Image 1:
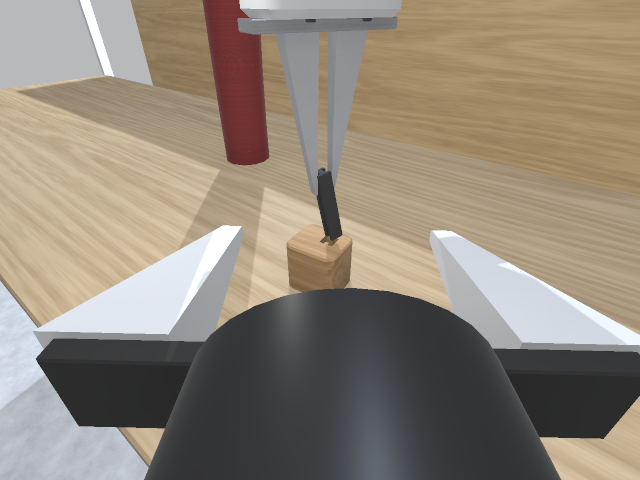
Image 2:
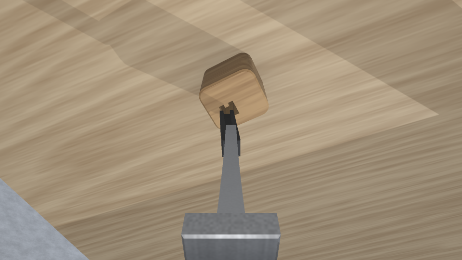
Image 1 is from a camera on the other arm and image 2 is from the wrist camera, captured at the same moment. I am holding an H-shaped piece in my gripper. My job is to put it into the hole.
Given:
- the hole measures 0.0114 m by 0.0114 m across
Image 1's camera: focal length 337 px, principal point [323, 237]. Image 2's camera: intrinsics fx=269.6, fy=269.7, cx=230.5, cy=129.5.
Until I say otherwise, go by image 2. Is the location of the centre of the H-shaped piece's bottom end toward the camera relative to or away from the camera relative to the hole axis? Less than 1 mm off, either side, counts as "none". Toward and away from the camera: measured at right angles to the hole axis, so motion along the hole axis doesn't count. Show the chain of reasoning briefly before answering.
Image 2: tip at [226, 116], hole at [229, 110]
Image 1: tip at [333, 235], hole at [329, 240]
Let g be the gap along the axis, d the offset away from image 2's camera, and s the offset to the right in image 2
s ≈ -1.8 mm
In image 2 it looks 4.8 mm out along the axis: 0.46 g + 0.89 d + 0.01 s = 4.8
In image 1 it looks 3.7 mm out along the axis: 0.82 g + 0.31 d + 0.49 s = 3.7
Solving: g = 4.4 mm, d = 3.1 mm
Final answer: away
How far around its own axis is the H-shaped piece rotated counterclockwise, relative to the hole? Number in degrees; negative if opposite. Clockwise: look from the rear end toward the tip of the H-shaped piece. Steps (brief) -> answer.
Across its tip, its midline runs from [220, 116] to [232, 116]
Matched to the hole, that would run from [221, 119] to [232, 114]
So it's rolled about 27° clockwise
Final answer: -27
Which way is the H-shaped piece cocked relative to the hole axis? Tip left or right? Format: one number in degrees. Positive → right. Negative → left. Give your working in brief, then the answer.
Tip at [226, 116]
10 mm back along its center line: [227, 121]
If it were straight, that would be at [226, 123]
The difference has a component of 0.8 px right
At about 1.43 px/mm, that's 0.8 / 1.43 = 0.6 mm
Its rear end leans asin(0.6 / 10) = 3° that way, so its tip points left
Final answer: -3
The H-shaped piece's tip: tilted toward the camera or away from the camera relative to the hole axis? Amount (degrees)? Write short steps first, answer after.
If it were straight, the H-shaped piece would be seen about 29° from end-on
It's seen about 18° from end-on
Its rear end leans 29 - 18 = 11° toward the camera, so its tip points away from the camera
Final answer: away, 11°
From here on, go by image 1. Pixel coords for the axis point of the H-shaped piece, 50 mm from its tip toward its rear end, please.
[322, 178]
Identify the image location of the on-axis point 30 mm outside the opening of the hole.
[329, 206]
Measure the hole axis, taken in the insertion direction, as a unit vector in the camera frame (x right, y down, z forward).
[0.00, 0.82, 0.57]
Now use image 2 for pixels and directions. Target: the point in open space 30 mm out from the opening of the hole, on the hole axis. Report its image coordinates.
[228, 131]
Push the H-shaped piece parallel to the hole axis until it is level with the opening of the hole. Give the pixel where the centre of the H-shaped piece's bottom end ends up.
[226, 113]
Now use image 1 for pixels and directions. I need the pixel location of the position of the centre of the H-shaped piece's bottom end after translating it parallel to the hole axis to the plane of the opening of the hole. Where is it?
[333, 240]
